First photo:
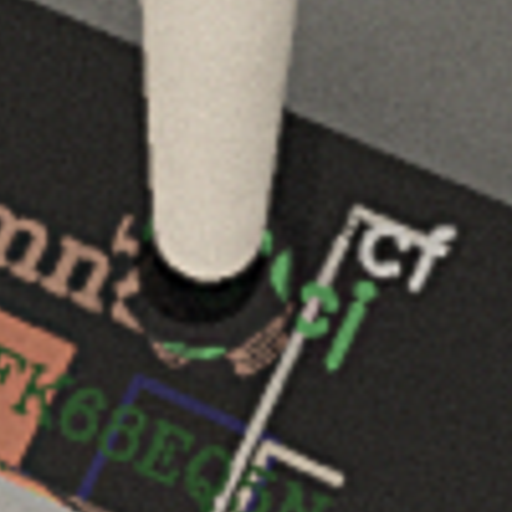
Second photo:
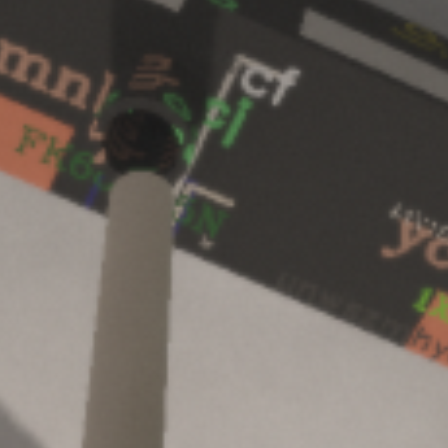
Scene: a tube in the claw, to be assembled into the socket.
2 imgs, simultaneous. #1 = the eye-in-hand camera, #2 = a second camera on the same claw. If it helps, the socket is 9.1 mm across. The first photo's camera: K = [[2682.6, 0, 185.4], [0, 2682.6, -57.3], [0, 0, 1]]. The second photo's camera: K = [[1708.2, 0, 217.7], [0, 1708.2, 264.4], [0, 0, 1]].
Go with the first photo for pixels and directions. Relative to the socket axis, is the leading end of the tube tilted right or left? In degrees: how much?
7° left
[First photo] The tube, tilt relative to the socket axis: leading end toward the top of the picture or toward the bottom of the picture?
up
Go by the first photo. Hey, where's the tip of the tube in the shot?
[209, 224]
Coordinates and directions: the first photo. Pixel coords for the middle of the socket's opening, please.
[199, 260]
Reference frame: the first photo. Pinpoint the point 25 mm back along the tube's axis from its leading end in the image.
[213, 136]
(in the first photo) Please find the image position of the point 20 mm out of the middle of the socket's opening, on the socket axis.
[159, 188]
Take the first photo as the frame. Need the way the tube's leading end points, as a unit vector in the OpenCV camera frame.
[0.00, 0.30, 0.96]
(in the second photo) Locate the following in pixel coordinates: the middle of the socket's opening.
[141, 145]
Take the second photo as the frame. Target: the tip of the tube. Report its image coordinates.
[141, 199]
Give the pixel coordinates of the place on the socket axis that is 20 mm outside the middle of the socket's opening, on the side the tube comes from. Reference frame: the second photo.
[108, 228]
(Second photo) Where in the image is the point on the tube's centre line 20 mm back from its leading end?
[134, 300]
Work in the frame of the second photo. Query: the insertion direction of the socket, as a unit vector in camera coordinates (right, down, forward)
[0.13, -0.49, 0.86]
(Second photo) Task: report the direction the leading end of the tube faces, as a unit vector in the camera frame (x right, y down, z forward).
[0.00, -0.52, 0.85]
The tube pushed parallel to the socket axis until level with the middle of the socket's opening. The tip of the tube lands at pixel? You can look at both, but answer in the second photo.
[160, 150]
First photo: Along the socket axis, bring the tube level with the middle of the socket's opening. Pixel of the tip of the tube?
[231, 266]
